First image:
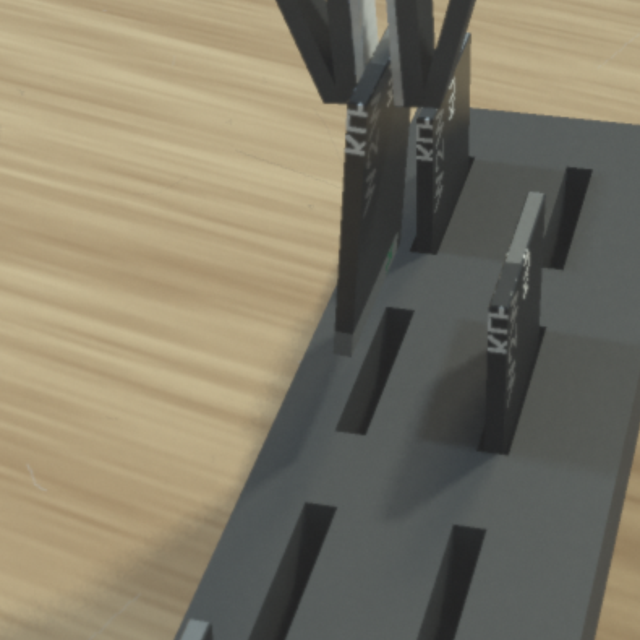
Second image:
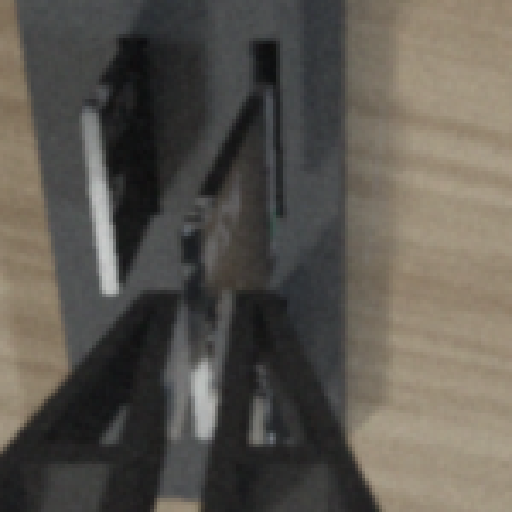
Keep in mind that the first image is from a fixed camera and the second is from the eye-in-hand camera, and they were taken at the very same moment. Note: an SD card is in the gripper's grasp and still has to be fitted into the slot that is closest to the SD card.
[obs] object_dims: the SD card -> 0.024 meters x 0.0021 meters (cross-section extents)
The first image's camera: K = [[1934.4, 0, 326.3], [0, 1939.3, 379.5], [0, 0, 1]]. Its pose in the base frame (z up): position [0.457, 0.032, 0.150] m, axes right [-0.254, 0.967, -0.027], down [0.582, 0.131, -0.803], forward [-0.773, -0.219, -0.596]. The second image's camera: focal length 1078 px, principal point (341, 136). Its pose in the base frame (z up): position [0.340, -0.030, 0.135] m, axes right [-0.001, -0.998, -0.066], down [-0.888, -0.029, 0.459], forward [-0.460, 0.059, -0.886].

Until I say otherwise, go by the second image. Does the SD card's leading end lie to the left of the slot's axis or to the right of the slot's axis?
right
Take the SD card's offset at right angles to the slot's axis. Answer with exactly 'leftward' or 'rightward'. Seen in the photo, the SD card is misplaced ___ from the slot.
rightward
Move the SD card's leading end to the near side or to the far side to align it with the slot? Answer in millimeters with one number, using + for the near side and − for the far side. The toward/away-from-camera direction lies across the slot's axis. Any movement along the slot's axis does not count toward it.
0.3
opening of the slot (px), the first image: (376, 368)
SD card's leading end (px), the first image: (368, 297)
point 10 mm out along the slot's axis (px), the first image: (375, 298)
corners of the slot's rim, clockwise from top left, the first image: (386, 306), (415, 310), (365, 435), (334, 431)
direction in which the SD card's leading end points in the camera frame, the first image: [-0.04, 0.79, 0.61]
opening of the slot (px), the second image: (267, 132)
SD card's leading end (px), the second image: (266, 174)
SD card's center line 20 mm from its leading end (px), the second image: (227, 268)
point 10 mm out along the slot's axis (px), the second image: (257, 171)
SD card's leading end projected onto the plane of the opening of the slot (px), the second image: (275, 137)
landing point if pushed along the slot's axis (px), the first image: (369, 364)
